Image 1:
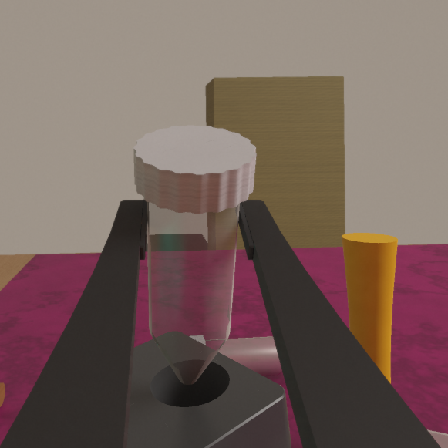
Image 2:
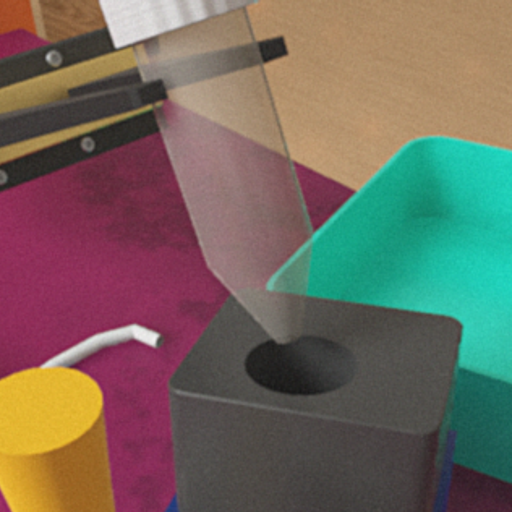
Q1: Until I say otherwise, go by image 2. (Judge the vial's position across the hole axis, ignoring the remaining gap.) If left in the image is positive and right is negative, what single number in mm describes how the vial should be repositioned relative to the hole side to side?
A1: -3.3 mm

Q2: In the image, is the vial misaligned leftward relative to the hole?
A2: Yes

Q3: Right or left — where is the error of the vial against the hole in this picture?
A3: Left

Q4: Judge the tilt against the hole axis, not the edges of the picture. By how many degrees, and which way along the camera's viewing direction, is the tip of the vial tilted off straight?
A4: 10° toward the camera

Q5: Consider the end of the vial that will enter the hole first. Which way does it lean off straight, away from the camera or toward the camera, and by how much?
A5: Toward the camera, 10°

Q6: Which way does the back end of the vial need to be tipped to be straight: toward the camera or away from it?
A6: The back end needs to be tipped toward the camera.

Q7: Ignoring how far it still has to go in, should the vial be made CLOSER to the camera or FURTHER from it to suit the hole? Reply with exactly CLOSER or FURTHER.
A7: CLOSER

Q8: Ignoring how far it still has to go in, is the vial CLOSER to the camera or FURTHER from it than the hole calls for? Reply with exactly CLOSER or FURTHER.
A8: FURTHER

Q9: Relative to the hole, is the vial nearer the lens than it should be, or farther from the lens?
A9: Farther

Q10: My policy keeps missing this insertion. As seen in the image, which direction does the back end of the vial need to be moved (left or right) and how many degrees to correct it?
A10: Right, 18 degrees

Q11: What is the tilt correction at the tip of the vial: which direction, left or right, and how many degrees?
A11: Left, 18°

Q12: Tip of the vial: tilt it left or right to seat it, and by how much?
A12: Left by 18°
